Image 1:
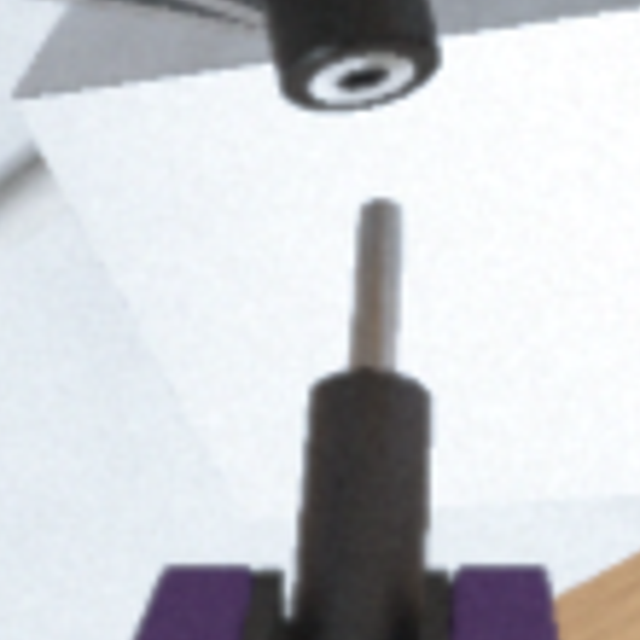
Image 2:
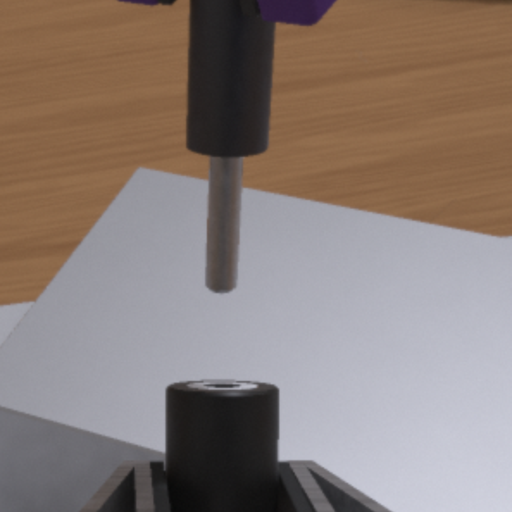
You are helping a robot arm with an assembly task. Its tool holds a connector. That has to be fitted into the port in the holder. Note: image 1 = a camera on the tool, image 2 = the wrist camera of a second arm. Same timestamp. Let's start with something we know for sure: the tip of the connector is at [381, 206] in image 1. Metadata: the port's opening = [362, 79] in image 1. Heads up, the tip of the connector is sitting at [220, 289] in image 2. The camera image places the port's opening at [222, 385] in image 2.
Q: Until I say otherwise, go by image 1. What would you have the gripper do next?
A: Tilt the connector's back end 13 degrees right and 16 degrees farther from the camera, pivoting on its tip. Move the connector 0.7 mm right and 1.7 mm farther from the camera. Then guide it straight in.
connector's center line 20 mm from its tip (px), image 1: [369, 421]
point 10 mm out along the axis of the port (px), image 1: [386, 185]
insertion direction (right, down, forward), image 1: [-0.23, -0.92, 0.30]
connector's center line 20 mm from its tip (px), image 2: [227, 129]
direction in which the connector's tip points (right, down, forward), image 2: [0.00, 0.89, 0.47]
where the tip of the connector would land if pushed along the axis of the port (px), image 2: [219, 387]
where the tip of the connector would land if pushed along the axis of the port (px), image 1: [352, 73]
